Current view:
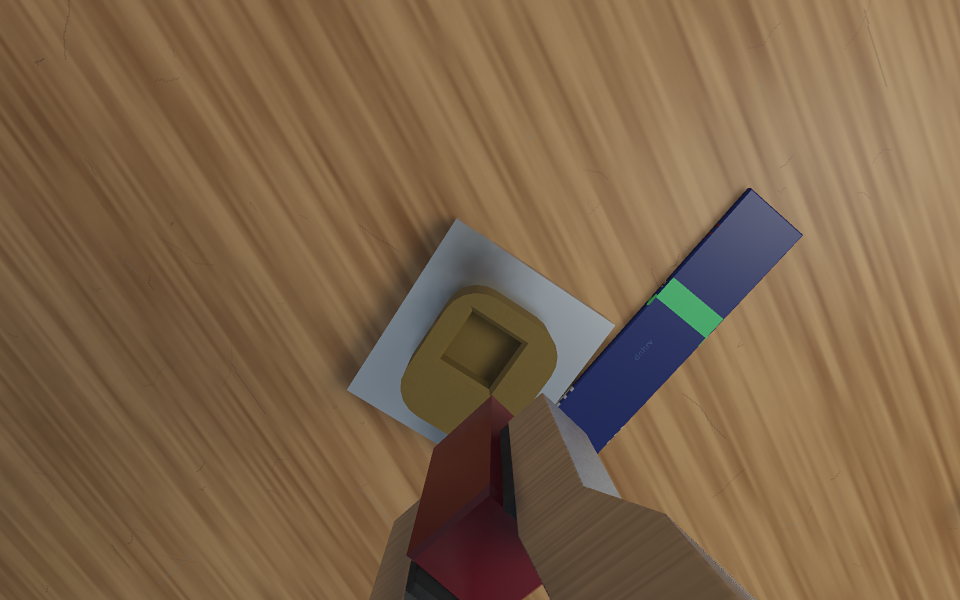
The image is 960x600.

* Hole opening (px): (480,352)
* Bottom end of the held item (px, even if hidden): (491,447)
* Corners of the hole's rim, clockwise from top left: (472,312), (522,344), (488,390), (439,360)
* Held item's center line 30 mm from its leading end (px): (489,559)
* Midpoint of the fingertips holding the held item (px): (486,479)
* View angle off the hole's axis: 18 degrees
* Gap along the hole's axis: 62.7 mm
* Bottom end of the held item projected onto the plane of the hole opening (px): (487,350)
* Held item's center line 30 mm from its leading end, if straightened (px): (496,558)

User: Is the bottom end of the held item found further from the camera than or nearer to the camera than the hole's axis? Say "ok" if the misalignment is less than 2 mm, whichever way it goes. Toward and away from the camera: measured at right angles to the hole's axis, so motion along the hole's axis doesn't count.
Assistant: ok

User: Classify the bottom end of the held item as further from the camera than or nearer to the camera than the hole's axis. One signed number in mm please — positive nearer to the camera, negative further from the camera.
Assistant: 0.8

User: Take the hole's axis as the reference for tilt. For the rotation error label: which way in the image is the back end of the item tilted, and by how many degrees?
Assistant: Left, 2°

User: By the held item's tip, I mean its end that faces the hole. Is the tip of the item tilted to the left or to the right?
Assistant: The tip is tilted to the right.

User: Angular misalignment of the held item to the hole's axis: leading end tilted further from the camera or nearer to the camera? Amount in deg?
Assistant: 0 degrees

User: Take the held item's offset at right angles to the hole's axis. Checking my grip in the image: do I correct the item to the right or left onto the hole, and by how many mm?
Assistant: Left, 2.2 mm

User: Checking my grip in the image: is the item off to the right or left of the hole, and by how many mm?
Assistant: Right, 2.2 mm

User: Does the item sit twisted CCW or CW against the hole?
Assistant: It sits twisted 11° CW.

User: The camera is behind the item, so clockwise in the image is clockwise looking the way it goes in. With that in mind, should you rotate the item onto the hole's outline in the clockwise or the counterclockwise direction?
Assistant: Rotate it in the counterclockwise direction.
